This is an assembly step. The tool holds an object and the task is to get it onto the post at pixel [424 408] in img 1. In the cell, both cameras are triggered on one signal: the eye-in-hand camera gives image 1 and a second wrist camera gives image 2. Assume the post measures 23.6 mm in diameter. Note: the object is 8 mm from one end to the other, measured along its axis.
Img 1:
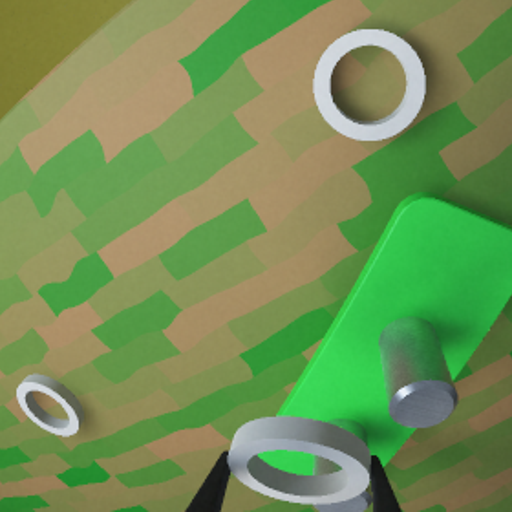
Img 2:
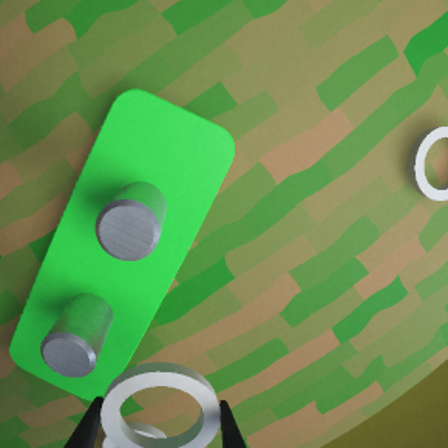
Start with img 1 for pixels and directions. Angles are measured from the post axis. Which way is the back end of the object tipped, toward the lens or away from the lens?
Away from the lens

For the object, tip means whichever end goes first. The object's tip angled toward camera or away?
toward

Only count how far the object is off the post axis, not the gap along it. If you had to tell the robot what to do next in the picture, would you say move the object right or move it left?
I'd say move it right.

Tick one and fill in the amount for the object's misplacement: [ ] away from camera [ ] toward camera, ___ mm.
Toward camera, 7.4 mm

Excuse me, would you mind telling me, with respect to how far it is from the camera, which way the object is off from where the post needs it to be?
Too near the camera

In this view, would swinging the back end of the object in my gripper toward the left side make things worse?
Yes

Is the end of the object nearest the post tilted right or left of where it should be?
right
